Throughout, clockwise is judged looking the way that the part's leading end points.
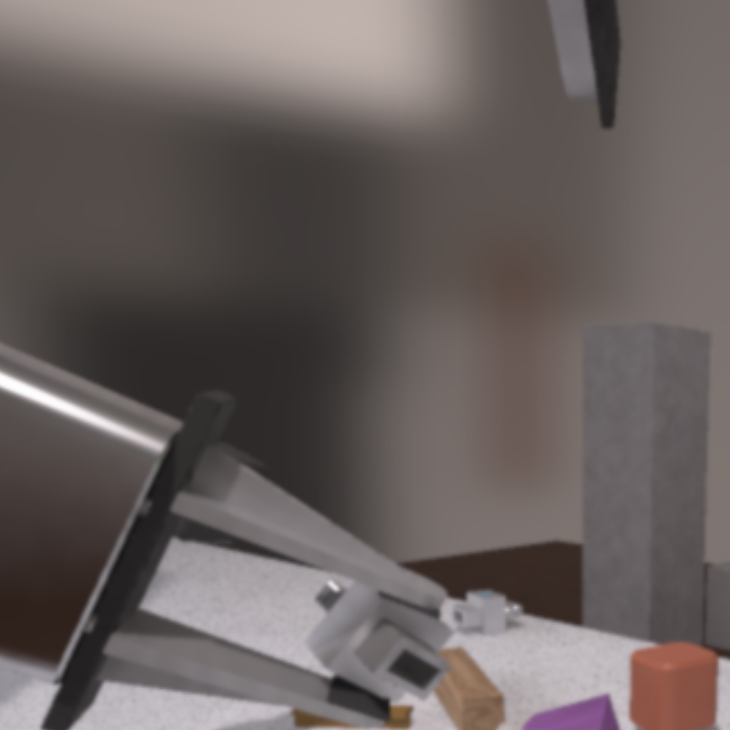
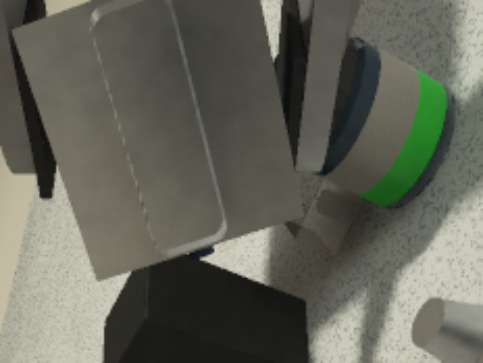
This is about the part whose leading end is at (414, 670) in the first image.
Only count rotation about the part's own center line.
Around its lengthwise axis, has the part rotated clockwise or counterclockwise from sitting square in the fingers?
counterclockwise
